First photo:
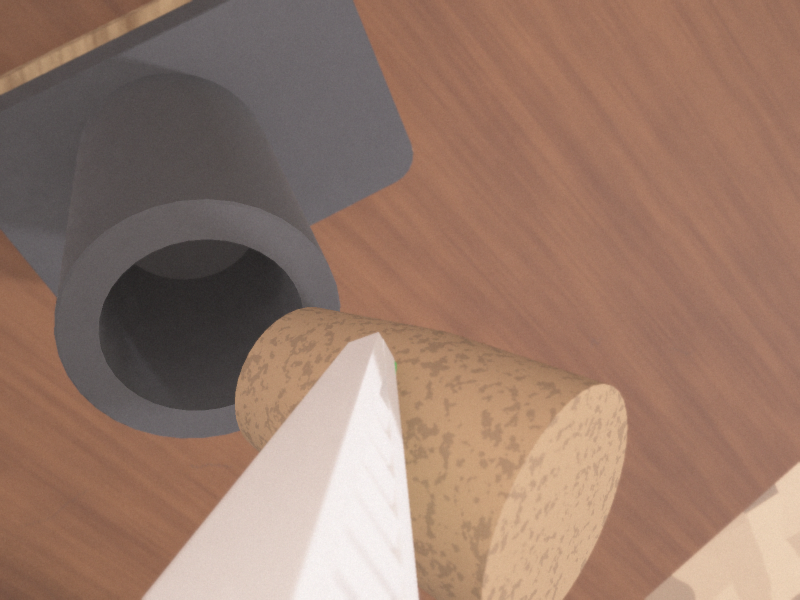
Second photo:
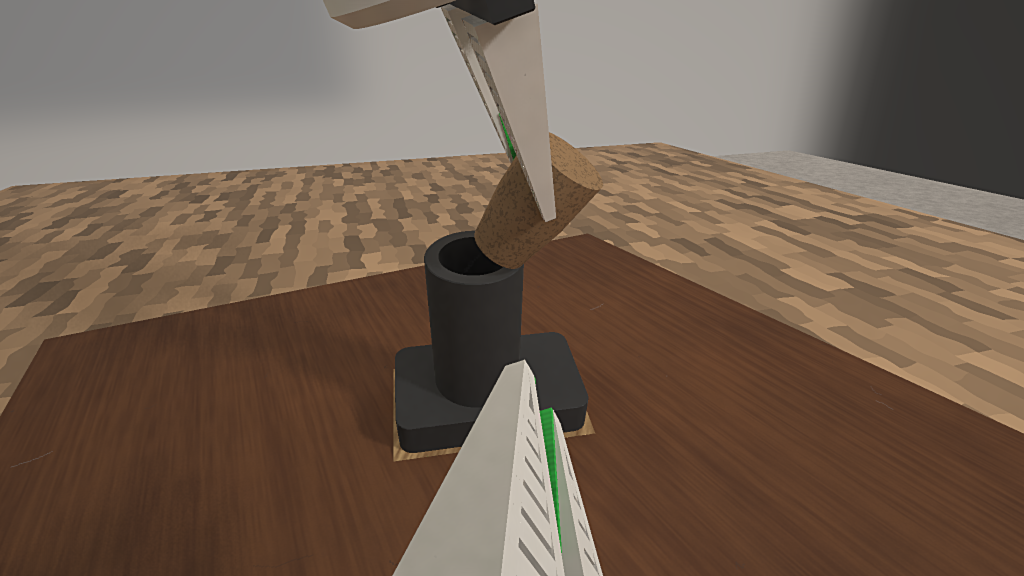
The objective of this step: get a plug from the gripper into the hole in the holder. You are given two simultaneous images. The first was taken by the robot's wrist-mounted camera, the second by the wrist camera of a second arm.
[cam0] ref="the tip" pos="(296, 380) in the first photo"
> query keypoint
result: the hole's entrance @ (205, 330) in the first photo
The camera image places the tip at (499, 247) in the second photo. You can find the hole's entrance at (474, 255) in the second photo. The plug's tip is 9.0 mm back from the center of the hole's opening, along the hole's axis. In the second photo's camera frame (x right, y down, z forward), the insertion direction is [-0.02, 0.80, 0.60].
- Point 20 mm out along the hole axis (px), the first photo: (218, 409)
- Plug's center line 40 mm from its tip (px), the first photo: (522, 493)
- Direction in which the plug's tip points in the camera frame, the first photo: [-0.76, -0.28, 0.59]
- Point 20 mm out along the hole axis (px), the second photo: (473, 212)
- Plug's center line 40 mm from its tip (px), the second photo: (558, 170)
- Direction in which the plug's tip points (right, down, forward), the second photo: [-0.55, 0.64, 0.53]
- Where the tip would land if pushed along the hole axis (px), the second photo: (498, 266)
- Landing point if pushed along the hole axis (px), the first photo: (286, 348)

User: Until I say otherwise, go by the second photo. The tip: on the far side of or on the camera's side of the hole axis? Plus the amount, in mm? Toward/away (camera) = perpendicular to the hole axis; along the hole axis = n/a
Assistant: Camera's side, 8.4 mm

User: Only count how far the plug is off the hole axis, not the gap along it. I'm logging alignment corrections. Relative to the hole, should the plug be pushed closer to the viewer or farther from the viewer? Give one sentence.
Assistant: It should be pushed farther from the viewer.

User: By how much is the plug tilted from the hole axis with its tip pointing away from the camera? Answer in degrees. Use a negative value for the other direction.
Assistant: 4

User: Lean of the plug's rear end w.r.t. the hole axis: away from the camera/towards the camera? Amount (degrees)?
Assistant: Towards, 4°

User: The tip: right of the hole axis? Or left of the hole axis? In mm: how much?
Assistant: Right, 10.2 mm

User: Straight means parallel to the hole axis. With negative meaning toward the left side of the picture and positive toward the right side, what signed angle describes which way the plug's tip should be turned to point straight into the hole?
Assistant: +32°

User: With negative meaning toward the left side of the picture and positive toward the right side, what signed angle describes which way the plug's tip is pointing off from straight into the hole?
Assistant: -32°

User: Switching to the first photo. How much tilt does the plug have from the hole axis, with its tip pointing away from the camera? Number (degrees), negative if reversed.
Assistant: 1
